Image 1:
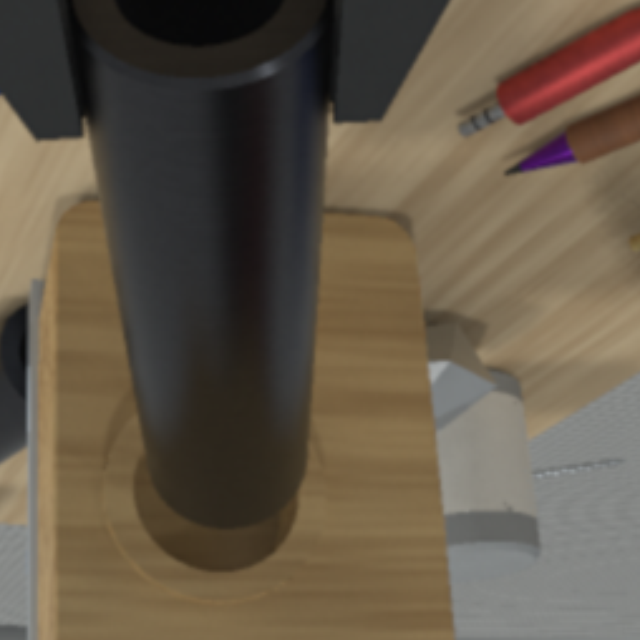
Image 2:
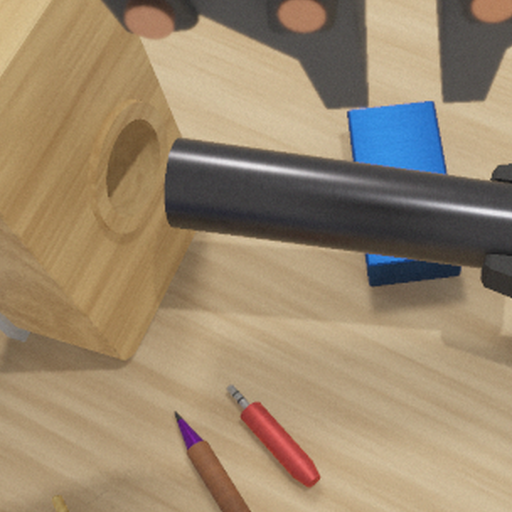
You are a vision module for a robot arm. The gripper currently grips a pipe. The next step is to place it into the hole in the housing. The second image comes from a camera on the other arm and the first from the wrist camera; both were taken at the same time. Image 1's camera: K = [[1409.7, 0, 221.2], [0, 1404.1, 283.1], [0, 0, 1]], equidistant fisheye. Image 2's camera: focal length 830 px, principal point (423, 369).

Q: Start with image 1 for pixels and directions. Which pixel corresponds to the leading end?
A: (227, 454)
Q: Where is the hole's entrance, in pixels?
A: (216, 490)
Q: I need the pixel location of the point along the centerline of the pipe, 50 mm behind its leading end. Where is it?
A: (220, 333)
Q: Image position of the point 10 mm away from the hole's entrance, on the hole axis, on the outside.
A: (226, 476)
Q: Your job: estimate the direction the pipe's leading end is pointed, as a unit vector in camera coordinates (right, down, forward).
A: [0.03, 0.52, 0.85]
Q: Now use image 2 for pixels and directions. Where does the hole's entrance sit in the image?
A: (134, 168)
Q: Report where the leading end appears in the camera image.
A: (177, 182)
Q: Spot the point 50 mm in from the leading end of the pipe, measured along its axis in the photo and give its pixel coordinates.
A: (314, 201)
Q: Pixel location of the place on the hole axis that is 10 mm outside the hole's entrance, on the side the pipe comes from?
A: (159, 175)
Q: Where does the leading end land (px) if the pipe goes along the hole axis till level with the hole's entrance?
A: (137, 172)
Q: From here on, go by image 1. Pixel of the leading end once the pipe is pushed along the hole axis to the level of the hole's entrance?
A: (212, 477)
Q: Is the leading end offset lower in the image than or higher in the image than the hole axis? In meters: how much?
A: higher, 0.0029 m
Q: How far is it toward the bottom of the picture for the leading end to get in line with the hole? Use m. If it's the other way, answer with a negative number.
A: 0.0029
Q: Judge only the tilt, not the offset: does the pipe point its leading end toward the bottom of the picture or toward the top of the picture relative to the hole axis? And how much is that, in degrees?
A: down, 6°
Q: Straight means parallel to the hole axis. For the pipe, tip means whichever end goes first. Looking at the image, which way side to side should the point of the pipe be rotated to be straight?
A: Left
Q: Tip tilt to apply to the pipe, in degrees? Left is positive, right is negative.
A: +13°
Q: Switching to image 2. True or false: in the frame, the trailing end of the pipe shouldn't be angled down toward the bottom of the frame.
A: False
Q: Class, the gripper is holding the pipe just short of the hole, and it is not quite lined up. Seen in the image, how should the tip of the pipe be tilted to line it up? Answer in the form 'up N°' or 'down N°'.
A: up 8°
